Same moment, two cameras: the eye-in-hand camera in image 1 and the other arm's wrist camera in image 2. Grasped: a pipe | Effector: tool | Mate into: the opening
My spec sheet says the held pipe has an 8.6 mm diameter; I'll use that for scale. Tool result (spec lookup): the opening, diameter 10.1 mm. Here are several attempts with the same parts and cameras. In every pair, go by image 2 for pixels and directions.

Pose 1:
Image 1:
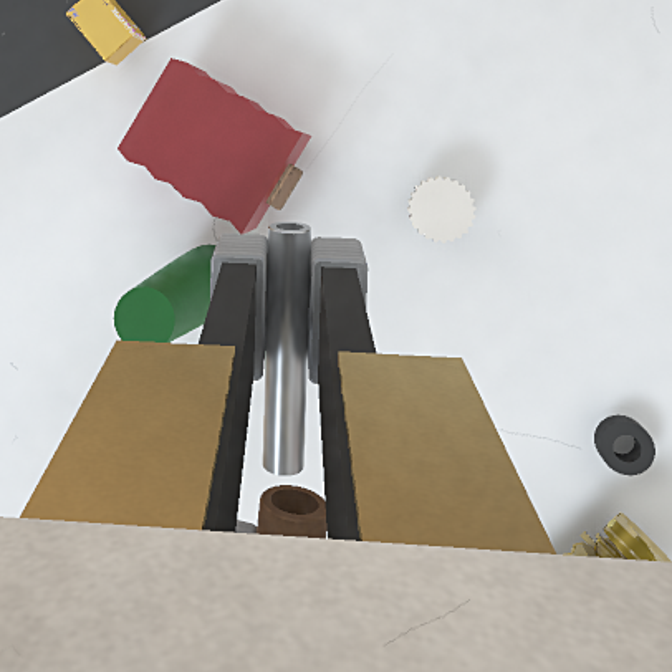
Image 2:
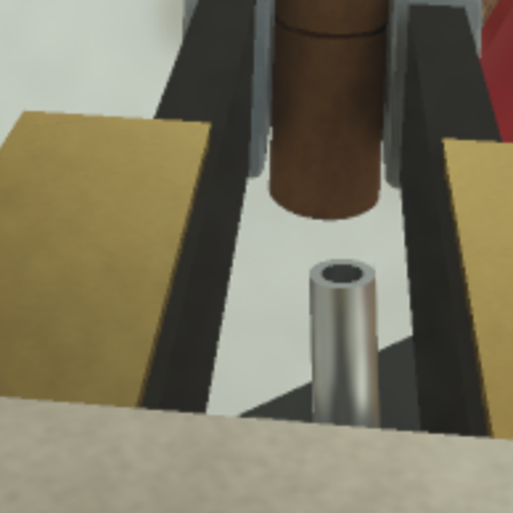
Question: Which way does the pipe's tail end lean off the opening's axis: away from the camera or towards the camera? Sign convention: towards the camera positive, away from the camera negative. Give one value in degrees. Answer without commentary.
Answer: 6
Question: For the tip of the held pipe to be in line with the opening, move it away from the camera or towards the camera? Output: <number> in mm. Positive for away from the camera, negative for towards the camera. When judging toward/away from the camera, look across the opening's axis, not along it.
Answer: 3.6
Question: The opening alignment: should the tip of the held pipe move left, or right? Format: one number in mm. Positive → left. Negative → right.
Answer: 2.8
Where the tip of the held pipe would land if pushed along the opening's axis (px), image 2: x=345, y=208

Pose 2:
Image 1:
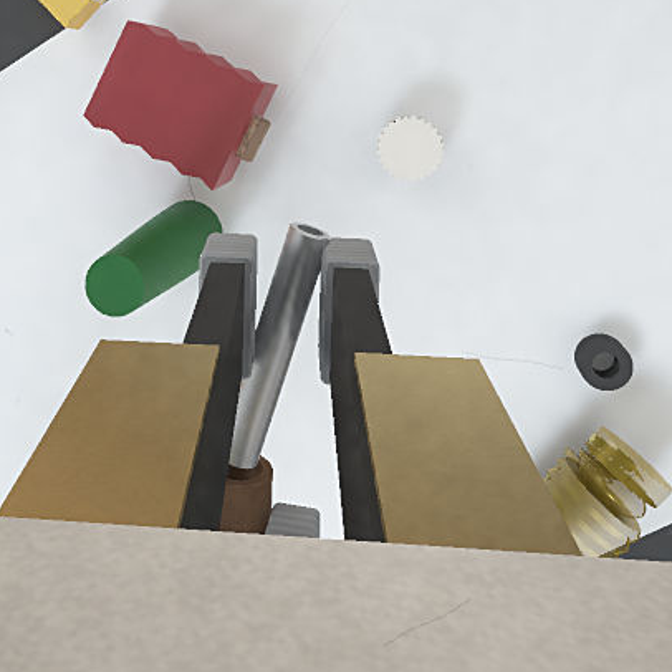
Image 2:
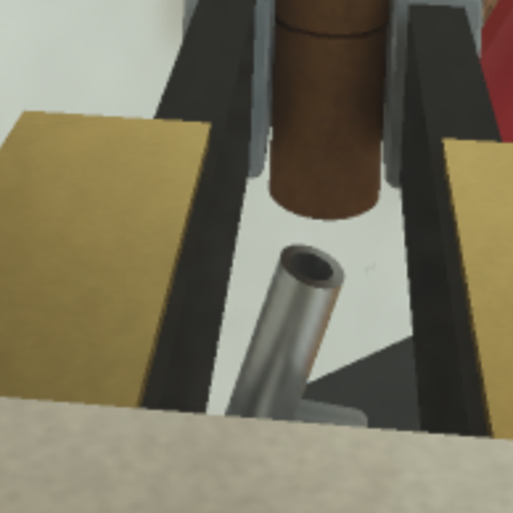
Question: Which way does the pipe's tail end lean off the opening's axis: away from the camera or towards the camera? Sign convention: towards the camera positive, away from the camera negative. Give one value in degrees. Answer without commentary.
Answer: -3
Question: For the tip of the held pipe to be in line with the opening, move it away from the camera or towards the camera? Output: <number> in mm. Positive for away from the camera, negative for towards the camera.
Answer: 6.7
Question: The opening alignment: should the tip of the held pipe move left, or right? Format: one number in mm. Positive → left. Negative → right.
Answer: -1.1
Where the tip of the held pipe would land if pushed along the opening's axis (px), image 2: x=314, y=218

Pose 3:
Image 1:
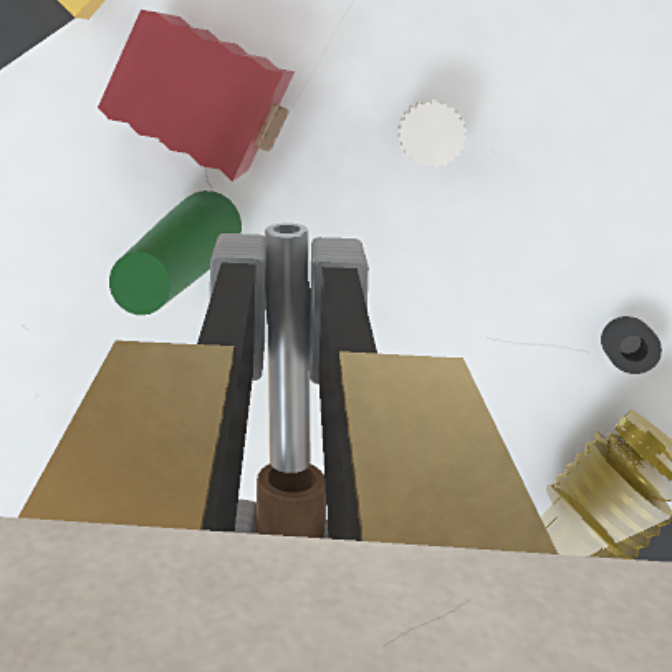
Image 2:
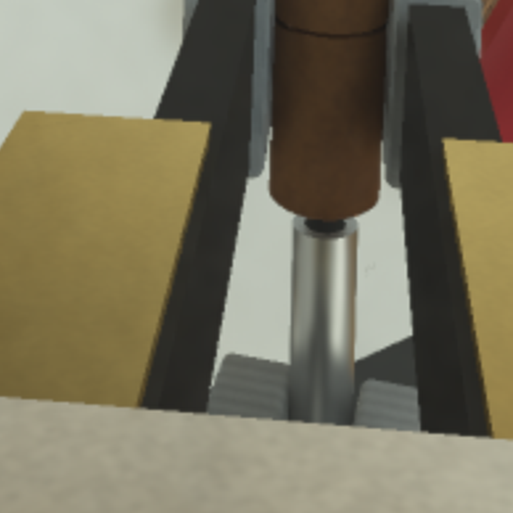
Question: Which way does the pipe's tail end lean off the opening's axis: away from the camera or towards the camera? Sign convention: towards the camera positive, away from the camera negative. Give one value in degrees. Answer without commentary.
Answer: 2
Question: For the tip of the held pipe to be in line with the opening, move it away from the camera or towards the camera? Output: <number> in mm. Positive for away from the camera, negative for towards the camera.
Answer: 0.2
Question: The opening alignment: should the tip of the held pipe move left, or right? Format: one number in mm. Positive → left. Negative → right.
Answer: 0.3
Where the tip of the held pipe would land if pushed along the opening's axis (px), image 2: x=326, y=194

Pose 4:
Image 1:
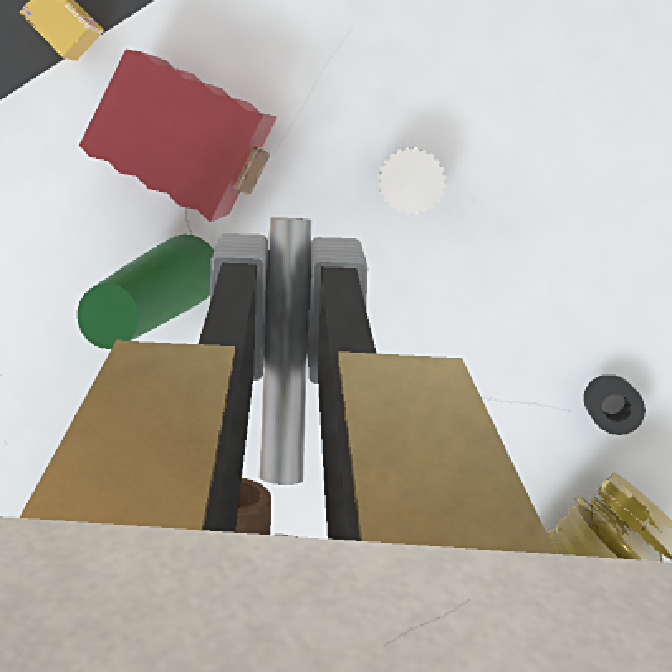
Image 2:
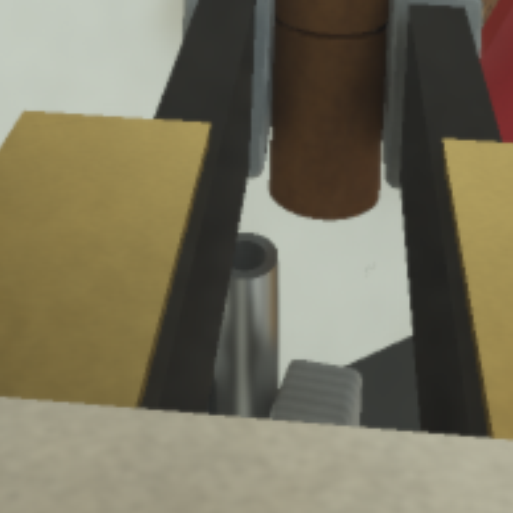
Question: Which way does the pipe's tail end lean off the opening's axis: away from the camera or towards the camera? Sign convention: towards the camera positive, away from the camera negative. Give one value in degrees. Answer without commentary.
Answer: -11
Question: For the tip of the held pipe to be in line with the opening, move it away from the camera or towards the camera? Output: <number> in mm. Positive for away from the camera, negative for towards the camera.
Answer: 4.0
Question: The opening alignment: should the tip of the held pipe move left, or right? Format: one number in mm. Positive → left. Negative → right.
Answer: -10.0
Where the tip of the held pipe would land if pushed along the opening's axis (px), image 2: x=246, y=205
